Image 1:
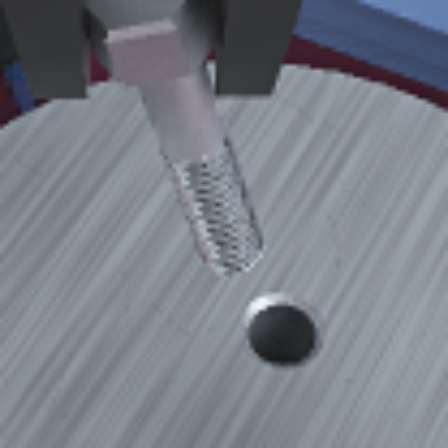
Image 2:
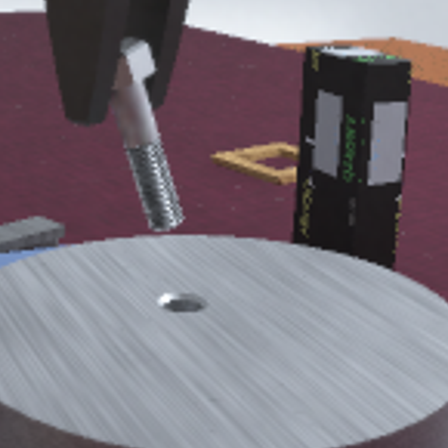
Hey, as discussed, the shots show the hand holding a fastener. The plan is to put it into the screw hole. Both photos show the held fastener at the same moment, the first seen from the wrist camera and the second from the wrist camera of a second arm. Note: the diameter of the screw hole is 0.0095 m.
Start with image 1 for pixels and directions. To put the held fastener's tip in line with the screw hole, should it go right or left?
Right
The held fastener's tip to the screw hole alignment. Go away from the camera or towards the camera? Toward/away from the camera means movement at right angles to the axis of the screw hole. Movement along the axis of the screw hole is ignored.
Away
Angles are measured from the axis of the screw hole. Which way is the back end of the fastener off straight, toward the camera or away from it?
Away from the camera, by 8°.
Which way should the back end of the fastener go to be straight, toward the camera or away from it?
Toward the camera, by 8°.
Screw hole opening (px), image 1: x=282, y=330
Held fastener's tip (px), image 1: x=233, y=251
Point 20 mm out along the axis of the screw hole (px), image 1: x=296, y=255
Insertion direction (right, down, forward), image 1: [-0.05, 0.59, 0.81]
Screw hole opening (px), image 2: x=182, y=302
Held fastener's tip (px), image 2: x=166, y=223
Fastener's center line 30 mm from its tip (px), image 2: x=127, y=96
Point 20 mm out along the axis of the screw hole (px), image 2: x=186, y=220
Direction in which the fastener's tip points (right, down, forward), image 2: [0.29, 0.91, 0.29]
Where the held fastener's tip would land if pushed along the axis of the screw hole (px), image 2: x=163, y=313
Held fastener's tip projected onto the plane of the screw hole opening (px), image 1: x=225, y=332
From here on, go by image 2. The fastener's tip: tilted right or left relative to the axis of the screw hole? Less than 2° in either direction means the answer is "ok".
Right
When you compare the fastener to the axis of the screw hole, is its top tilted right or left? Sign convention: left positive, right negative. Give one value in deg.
17
